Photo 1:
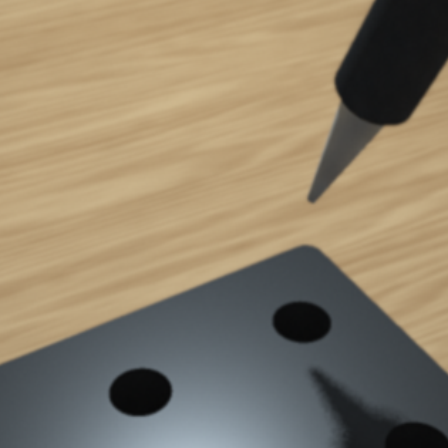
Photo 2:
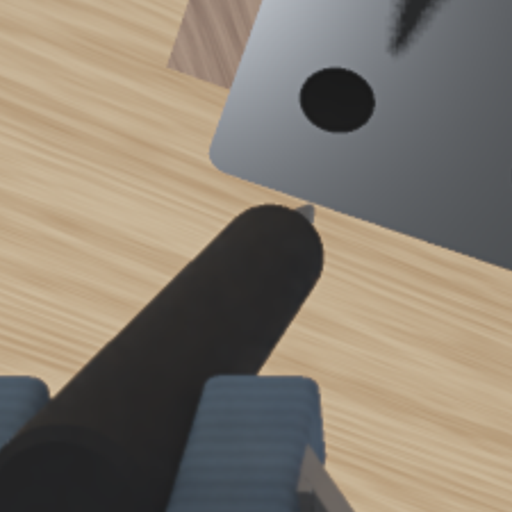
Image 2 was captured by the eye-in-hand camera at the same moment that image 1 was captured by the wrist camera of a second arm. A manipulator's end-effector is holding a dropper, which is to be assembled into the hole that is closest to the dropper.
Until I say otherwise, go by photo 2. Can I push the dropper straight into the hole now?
No. Tilt the dropper's tail end 7° right and 19° away from the camera, pivoting on its tip. Then guide it straight in.
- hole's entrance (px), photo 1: x=301, y=321
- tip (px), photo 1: x=311, y=199
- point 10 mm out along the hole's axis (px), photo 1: x=305, y=286
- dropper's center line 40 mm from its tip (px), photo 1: x=423, y=10
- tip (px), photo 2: x=309, y=209
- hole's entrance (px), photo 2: x=337, y=100
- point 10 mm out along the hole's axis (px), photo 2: x=329, y=131
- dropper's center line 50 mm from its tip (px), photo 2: x=221, y=316
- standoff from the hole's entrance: 30.6 mm
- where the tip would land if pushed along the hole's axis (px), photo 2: x=335, y=106
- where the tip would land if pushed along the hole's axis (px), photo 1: x=298, y=318
